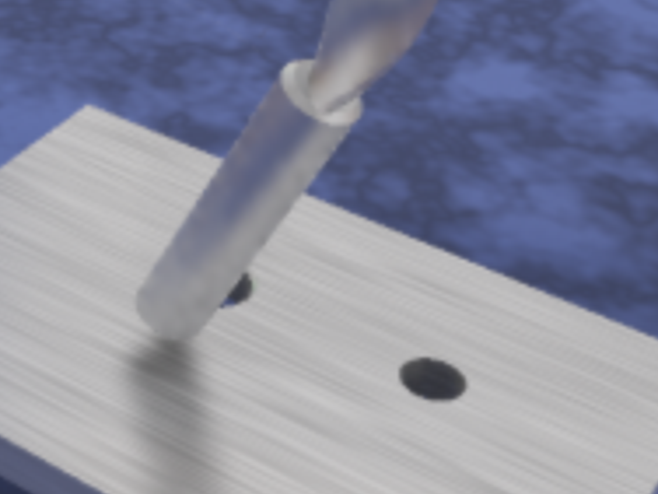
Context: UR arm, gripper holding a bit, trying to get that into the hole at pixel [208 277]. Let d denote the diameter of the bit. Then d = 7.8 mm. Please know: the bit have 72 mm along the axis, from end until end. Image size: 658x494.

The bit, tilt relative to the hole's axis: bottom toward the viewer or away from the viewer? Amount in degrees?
away, 7 deg

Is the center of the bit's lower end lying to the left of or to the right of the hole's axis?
left

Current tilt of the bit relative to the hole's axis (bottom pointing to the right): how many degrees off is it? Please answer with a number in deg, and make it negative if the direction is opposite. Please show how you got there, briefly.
Bottom at (166, 314)
30 mm back along its center line: (312, 105)
If it were straight, that would be at (213, 54)
The difference has a component of 106.6 px to the right
At about 11.43 px/mm, that's 106.6 / 11.43 = 9.3 mm
Its rear end leans asin(9.3 / 30) = 18° that way, so its bottom points to the left
=> -18

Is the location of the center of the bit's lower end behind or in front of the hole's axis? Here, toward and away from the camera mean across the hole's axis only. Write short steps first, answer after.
Bottom at (166, 314), hole at (208, 277)
Gap along the axis ≈ 2.8 mm
Pushed straight in, it lands at (162, 335)
Its miss has a component of 64.9 px toward the viewer
Scale that way ≈ 5.7 px/mm
Offset = 64.9 / 5.7 = 11.4 mm
=> in front

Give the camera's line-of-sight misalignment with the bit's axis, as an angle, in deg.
48 deg

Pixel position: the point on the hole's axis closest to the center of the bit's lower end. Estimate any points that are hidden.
(212, 256)
